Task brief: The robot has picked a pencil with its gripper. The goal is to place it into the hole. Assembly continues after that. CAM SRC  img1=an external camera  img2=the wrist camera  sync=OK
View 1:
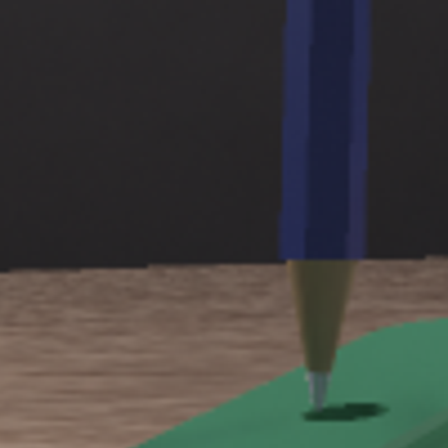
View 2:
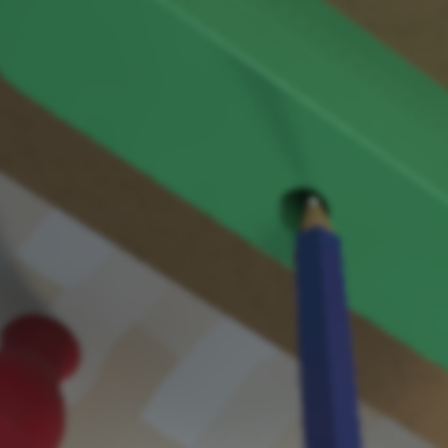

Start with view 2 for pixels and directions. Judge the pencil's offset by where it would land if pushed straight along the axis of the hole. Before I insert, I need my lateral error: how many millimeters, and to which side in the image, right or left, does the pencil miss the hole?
0.9 mm, right
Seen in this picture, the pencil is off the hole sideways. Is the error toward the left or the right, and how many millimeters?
Toward the right, 0.9 mm
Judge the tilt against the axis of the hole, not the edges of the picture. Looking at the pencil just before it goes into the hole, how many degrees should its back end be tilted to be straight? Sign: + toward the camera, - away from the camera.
+6°
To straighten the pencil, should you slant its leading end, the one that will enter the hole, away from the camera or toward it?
away
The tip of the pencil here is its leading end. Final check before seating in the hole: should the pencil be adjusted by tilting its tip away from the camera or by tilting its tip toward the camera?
It should be adjusted by tilting its tip 6° away from the camera.
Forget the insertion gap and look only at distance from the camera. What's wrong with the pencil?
Too close to the camera.
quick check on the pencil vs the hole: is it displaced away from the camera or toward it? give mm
toward the camera, 2.5 mm
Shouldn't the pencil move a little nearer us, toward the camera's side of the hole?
No
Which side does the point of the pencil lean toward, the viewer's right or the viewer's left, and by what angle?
The viewer's left, 10°
